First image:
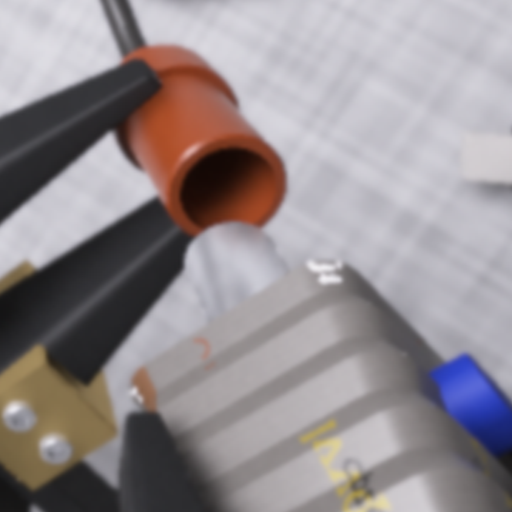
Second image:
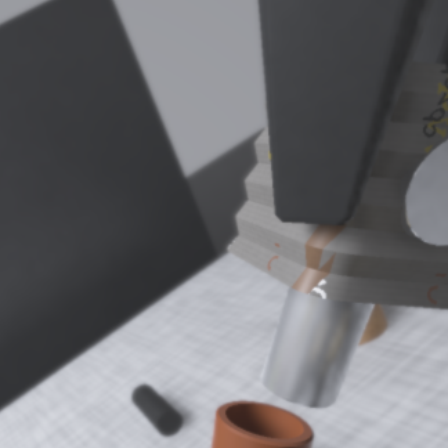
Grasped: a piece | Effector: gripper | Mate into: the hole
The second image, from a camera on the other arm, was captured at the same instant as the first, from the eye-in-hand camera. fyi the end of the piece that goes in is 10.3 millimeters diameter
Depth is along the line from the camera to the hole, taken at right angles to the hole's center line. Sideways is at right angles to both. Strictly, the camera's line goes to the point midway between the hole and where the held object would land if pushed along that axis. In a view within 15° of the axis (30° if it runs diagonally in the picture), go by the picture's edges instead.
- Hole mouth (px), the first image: (227, 190)
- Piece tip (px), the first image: (229, 256)
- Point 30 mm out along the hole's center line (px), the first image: (347, 351)
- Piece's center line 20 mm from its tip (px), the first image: (294, 396)
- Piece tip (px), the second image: (296, 389)
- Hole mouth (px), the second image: (263, 419)
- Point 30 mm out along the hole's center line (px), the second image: (292, 240)
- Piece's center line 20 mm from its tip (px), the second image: (340, 264)
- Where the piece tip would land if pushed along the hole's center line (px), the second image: (288, 434)
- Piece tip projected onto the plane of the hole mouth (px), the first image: (206, 222)
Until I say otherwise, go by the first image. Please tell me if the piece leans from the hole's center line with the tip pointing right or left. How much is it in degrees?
6° right
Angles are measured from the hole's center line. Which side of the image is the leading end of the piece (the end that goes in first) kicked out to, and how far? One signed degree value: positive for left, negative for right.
-6°
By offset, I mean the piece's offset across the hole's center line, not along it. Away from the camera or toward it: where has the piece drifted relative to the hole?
Away from it
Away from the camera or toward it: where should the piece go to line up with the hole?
Toward it
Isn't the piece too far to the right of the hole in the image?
No
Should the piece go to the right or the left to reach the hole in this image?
The right
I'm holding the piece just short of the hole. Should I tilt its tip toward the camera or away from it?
Away from the camera.
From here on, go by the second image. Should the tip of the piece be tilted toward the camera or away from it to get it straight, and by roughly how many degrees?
Toward the camera, 3°
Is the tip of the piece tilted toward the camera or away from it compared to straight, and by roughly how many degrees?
Away from the camera, 3°
